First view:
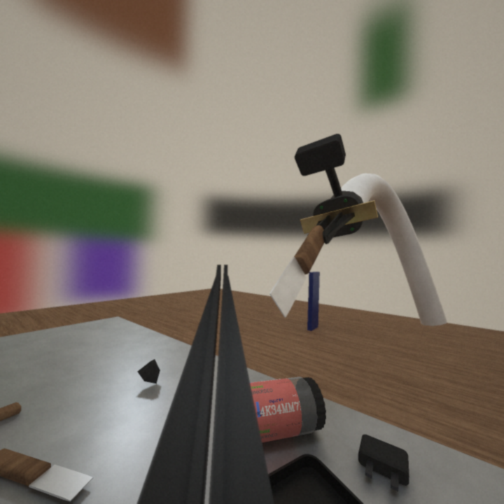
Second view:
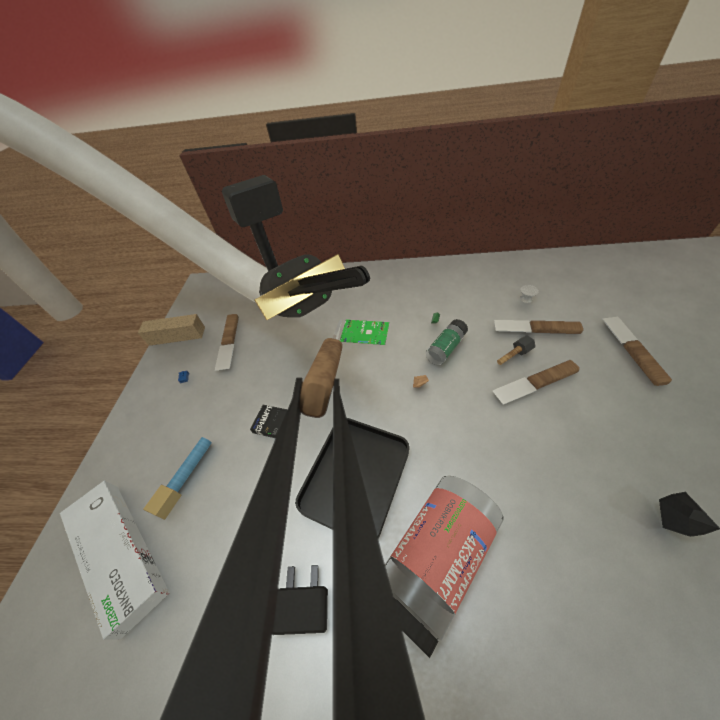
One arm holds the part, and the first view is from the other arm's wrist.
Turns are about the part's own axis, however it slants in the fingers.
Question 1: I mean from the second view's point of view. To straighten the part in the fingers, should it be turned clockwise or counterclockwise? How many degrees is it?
counterclockwise, 9°
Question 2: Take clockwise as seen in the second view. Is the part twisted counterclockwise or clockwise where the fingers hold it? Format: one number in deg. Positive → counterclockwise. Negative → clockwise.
-9
